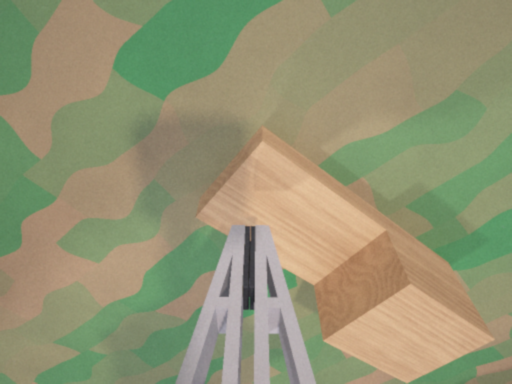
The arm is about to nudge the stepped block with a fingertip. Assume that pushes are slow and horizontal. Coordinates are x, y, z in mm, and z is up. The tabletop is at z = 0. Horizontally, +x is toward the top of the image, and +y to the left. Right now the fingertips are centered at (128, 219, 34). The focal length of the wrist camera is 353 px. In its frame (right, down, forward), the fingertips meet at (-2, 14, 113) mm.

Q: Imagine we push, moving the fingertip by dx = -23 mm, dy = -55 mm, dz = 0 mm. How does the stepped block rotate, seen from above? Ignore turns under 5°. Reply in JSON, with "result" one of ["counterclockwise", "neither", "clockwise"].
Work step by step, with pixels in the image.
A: The push goes from (250, 236) to (404, 285).
In the image, it goes mostly right.
The center of mass is at (364, 274). Projected to the push's height, it's at (376, 310).
The push's line passes above the center of mass.
Pushing right, above the center of mass, turns it clockwise.
Answer: {"result": "clockwise"}
